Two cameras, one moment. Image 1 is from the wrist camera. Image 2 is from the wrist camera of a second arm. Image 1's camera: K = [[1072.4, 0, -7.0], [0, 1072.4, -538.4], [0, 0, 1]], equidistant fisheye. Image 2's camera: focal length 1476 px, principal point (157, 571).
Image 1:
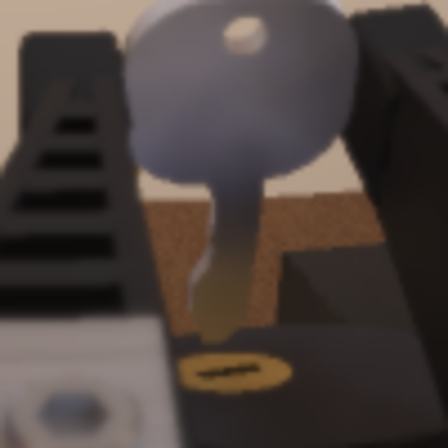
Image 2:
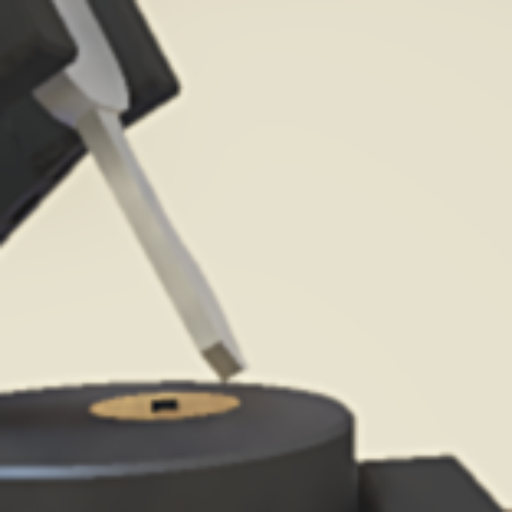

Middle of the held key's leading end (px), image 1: (211, 336)
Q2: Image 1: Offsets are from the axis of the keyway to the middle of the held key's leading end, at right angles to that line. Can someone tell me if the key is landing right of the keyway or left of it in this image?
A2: It's landing left of it.
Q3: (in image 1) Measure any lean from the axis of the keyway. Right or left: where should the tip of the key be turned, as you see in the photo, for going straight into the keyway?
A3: right
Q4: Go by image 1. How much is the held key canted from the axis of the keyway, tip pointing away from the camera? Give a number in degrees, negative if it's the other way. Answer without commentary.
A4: 28
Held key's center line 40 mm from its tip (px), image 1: (241, 40)
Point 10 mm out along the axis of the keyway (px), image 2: (159, 285)
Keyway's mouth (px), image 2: (164, 405)
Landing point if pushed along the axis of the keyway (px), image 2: (236, 403)
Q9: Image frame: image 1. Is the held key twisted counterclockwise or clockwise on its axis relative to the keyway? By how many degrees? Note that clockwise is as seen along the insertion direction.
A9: Clockwise, 15 degrees
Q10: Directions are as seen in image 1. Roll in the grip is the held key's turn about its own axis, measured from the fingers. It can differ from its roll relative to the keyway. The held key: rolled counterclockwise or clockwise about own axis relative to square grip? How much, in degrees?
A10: 0 degrees
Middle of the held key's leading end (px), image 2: (235, 375)
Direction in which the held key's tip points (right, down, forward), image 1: [0.01, 1.00, 0.00]
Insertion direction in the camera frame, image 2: [0.05, 0.96, 0.27]
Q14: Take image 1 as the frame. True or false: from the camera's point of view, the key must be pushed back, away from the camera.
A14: False
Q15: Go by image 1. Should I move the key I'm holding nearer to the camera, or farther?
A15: I should move it nearer.
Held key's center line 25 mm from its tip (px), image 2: (90, 106)
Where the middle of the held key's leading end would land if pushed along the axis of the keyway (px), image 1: (209, 355)
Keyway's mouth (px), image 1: (229, 371)
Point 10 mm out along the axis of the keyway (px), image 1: (235, 286)
